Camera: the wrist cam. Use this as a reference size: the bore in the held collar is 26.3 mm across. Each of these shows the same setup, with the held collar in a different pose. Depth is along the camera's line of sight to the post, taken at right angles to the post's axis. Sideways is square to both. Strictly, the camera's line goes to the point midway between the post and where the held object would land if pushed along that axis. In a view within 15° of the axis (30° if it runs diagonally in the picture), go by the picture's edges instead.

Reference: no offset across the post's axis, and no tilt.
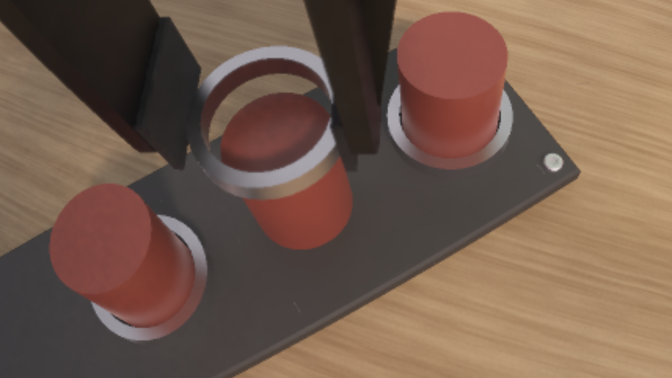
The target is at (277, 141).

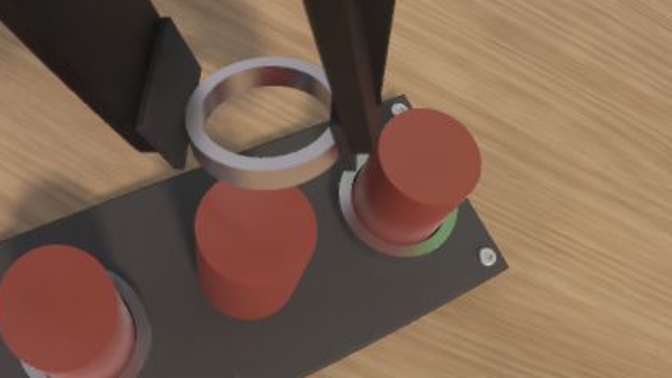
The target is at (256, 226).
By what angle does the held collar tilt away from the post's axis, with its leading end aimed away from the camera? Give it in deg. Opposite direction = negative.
-15
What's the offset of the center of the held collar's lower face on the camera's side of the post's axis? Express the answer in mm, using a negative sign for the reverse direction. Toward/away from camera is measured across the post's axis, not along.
-17.4
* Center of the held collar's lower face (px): (268, 128)

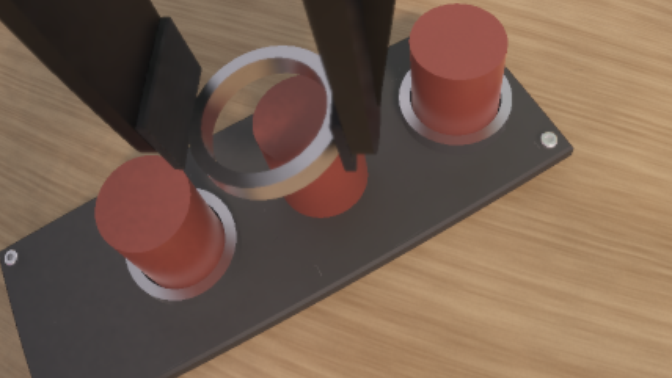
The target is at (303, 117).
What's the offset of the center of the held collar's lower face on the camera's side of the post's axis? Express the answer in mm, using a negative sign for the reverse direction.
11.6
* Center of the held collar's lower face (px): (271, 126)

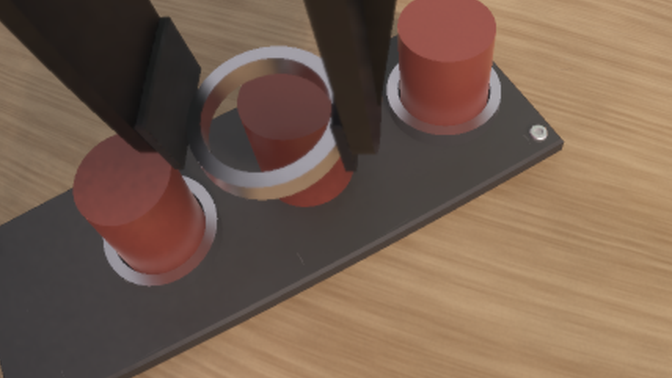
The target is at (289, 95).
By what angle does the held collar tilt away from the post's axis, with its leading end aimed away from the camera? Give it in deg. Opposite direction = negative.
4
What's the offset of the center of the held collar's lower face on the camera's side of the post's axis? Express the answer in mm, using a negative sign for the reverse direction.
16.4
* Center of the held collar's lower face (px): (270, 126)

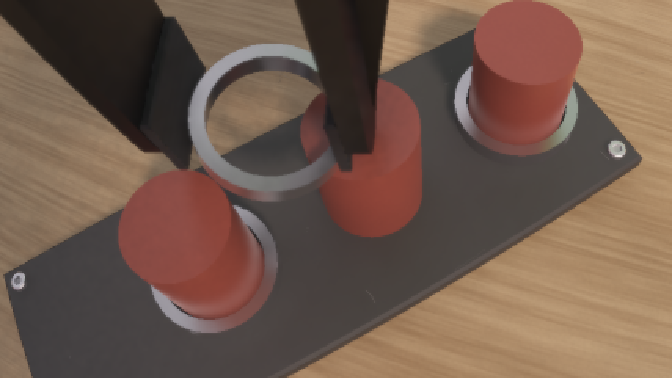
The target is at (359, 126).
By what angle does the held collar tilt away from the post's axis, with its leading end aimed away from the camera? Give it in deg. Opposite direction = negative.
8
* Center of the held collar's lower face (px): (271, 126)

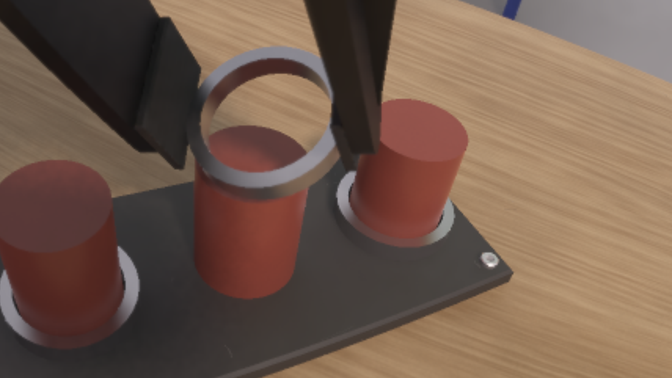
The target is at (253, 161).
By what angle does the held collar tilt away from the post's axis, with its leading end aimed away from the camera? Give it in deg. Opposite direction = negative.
22
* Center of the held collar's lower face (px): (270, 126)

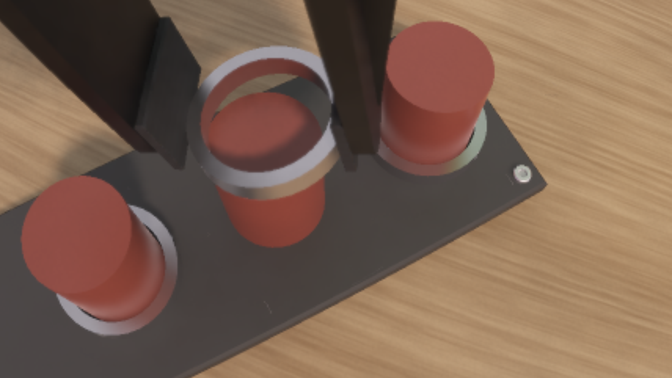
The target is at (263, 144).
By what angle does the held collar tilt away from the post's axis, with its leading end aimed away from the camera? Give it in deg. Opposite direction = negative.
-5
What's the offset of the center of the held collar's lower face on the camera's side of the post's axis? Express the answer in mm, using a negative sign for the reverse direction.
-1.3
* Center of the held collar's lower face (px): (270, 126)

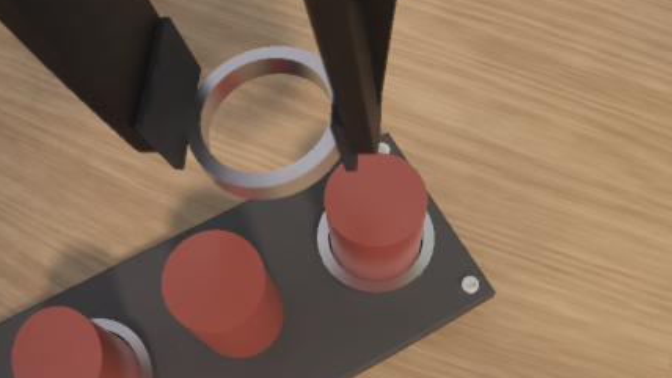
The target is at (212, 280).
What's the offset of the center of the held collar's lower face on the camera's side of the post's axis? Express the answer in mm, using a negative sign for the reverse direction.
-12.4
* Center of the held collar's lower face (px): (270, 126)
